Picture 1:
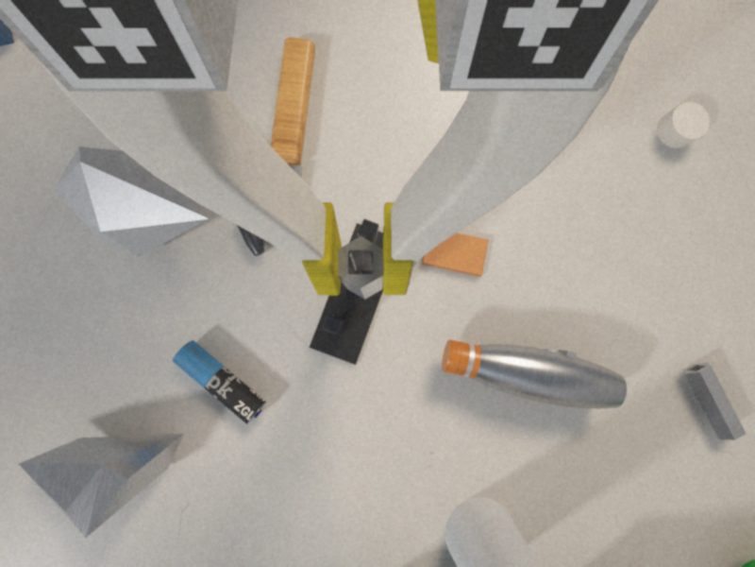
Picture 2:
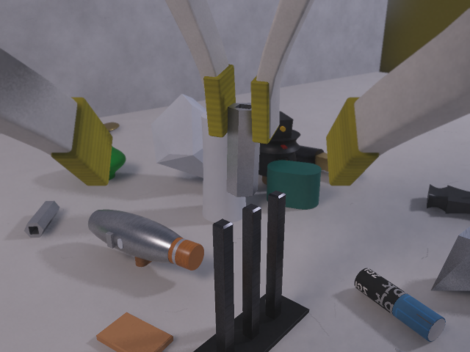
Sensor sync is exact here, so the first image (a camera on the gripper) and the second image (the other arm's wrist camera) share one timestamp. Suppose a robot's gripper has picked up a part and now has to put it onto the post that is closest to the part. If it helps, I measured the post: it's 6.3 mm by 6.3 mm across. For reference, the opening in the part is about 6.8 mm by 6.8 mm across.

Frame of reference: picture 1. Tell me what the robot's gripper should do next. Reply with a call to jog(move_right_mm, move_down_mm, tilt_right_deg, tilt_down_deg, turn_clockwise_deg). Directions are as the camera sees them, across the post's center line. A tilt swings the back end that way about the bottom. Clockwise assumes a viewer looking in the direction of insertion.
jog(-5.3, -2.0, 2, 1, 20)
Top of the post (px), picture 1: (350, 275)
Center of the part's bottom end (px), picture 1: (365, 279)
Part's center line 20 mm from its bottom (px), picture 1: (363, 271)
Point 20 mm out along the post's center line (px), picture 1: (349, 268)
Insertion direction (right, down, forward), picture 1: [-0.04, 0.09, 1.00]
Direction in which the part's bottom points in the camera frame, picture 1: [0.00, 0.11, 0.99]
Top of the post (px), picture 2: (251, 206)
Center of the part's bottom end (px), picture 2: (242, 191)
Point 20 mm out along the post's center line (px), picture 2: (252, 164)
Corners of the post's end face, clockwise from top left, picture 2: (243, 207), (251, 203), (260, 206), (252, 210)
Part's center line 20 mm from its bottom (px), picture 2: (243, 149)
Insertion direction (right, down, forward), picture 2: [0.01, 0.93, 0.38]
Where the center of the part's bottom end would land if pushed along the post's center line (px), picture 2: (242, 203)
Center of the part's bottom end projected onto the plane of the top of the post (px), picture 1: (364, 281)

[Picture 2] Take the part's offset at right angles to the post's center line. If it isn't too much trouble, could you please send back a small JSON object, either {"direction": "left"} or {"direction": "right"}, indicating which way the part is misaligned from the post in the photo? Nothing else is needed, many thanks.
{"direction": "left"}

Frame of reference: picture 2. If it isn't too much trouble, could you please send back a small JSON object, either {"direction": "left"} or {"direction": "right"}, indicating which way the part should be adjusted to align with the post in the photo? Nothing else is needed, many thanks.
{"direction": "right"}
